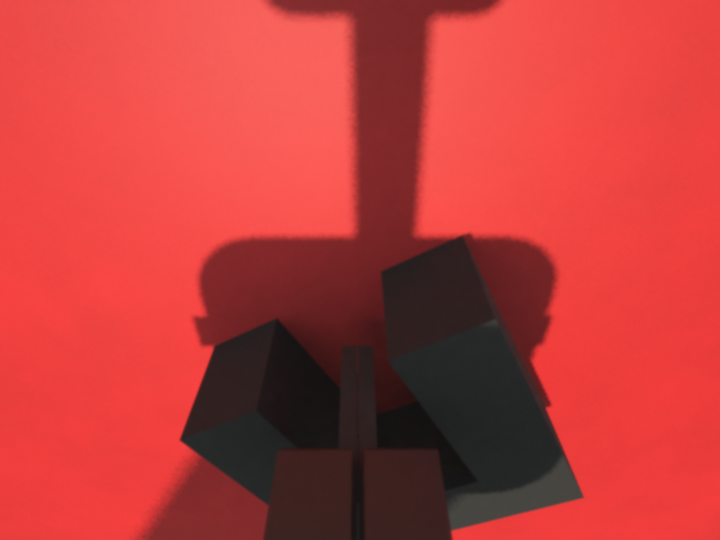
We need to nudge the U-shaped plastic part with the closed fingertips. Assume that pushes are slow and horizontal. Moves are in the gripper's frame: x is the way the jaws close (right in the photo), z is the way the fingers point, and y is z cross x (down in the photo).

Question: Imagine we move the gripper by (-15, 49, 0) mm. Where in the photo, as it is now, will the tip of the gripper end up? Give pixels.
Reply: (311, 475)

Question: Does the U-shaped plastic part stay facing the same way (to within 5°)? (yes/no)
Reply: no

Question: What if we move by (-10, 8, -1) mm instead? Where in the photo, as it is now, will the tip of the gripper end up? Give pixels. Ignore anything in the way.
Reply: (322, 396)

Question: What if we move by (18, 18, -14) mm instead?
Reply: (427, 461)

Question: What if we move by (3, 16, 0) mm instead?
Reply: (368, 411)
